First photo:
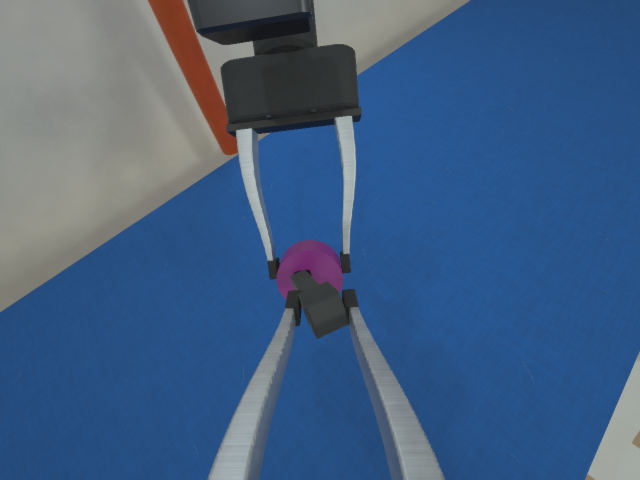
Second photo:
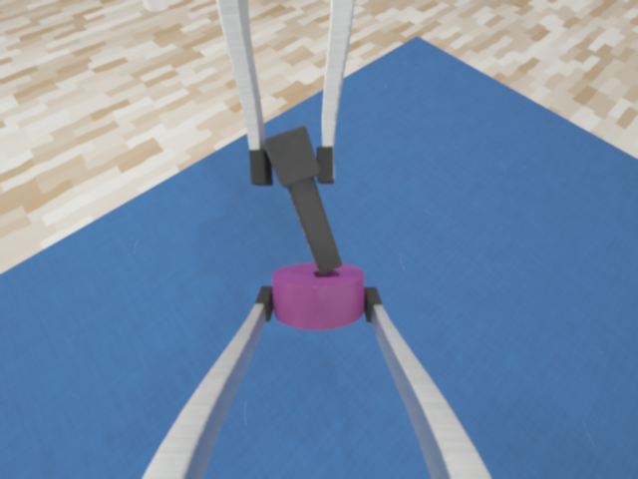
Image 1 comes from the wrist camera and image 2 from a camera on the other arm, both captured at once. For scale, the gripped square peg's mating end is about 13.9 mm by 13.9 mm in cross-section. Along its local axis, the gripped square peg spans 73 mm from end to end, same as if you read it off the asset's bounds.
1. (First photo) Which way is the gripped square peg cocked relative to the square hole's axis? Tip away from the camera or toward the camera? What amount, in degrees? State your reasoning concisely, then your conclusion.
Tip at (300, 280)
50 mm back along its center line: (317, 301)
If it were straight, that would be at (295, 322)
The difference has a component of 19.3 px toward the camera
At about 1.36 px/mm, that's 19.3 / 1.36 = 14.2 mm
Its rear end leans asin(14.2 / 50) = 16° that way, so its tip points away from the camera
=> 16 deg away
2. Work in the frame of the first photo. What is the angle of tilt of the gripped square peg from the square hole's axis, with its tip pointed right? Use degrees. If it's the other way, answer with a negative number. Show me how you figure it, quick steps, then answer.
Tip at (300, 280)
50 mm back along its center line: (317, 301)
If it were straight, that would be at (295, 322)
The difference has a component of 18.9 px right
At about 1.65 px/mm, that's 18.9 / 1.65 = 11.5 mm
Its rear end leans asin(11.5 / 50) = 13° that way, so its tip points left
=> -13
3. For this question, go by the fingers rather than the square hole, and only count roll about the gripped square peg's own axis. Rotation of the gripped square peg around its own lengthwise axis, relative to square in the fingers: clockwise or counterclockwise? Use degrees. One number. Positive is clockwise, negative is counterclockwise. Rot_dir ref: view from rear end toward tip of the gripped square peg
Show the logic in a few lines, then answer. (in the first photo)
Across its tip, its midline runs from (292, 283) to (308, 276)
Square in the fingers, that would run from (291, 281) to (309, 279)
So it's rolled about 18° counterclockwise
=> -18
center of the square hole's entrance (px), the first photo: (303, 278)
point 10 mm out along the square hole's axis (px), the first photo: (302, 284)
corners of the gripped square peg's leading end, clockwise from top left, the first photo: (289, 275), (305, 269), (311, 284), (295, 291)
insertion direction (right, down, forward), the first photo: [0.00, -0.38, 0.92]
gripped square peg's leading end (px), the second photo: (329, 265)
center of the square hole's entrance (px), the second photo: (326, 273)
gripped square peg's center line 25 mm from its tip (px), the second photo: (315, 226)
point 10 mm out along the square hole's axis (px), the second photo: (325, 257)
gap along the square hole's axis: 5.2 mm
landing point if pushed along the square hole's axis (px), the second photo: (329, 274)
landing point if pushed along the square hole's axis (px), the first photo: (301, 277)
